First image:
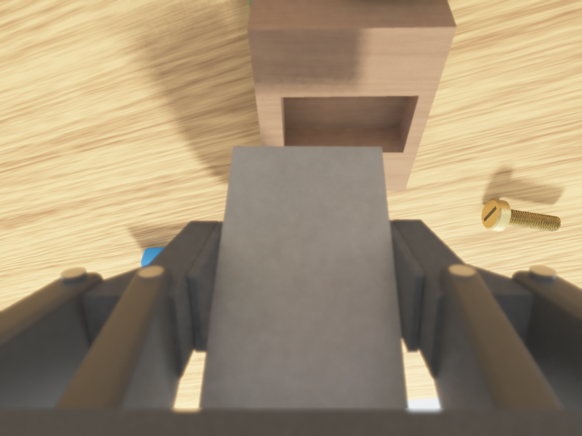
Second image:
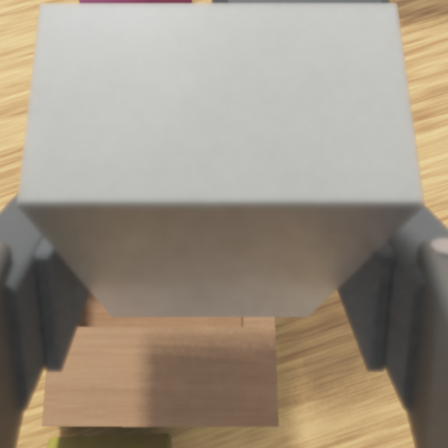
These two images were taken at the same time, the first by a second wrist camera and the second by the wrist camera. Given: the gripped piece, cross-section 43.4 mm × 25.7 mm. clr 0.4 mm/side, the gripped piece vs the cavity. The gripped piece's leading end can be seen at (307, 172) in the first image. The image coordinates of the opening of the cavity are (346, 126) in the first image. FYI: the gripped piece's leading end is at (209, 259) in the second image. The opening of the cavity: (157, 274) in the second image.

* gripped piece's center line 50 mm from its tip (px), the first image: (304, 327)
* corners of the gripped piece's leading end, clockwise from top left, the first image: (233, 145), (381, 146), (370, 195), (244, 194)
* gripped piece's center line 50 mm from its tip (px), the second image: (214, 185)
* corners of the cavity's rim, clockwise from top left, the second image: (75, 225), (241, 224), (243, 326), (69, 327)
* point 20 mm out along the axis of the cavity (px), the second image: (150, 260)
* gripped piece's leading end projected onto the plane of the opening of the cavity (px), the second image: (209, 274)
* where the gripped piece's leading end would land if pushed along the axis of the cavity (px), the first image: (306, 127)

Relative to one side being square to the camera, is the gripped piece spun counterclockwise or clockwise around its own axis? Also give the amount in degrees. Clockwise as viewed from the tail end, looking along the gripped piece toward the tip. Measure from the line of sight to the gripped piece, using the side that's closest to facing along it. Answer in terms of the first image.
counterclockwise, 1 deg

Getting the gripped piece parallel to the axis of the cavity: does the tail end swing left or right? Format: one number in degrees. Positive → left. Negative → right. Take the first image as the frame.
-1

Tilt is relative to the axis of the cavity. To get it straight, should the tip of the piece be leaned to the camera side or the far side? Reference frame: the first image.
Lean it 3° to the far side.

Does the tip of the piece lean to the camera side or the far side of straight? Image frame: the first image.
It leans to the camera side, by 3°.

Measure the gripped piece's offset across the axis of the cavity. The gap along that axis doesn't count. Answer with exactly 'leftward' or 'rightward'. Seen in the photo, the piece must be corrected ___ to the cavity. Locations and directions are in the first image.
rightward

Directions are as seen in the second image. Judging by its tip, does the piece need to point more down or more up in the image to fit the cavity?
up

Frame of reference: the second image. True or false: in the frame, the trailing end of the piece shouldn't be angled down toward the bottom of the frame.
False

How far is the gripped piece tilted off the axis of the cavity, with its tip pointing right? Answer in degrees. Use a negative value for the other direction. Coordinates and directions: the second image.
-1

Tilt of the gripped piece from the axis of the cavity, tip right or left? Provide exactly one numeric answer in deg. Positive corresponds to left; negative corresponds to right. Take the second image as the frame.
1
